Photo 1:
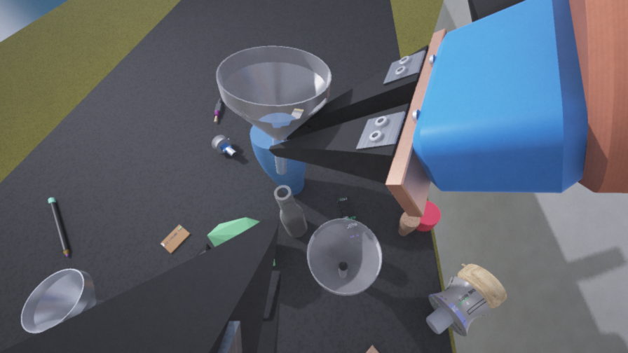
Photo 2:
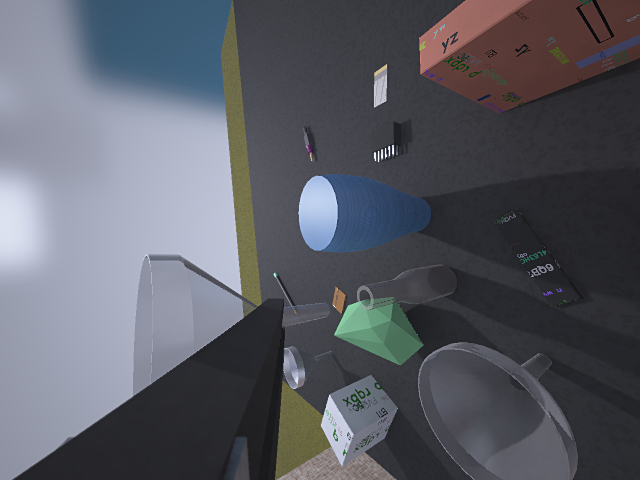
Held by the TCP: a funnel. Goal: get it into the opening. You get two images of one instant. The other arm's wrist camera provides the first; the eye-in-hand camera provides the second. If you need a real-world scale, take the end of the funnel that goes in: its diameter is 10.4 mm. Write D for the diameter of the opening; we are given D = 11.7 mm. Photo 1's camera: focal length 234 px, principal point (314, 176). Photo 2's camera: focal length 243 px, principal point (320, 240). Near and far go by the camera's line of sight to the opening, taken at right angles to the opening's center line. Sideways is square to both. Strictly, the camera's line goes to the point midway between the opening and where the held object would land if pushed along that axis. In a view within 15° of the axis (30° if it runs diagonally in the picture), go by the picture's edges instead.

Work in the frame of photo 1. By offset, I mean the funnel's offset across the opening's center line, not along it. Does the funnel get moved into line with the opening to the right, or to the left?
left

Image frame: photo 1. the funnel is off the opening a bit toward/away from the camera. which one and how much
toward, 3.3 mm

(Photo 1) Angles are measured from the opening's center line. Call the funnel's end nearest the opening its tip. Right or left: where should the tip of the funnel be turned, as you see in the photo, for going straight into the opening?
right
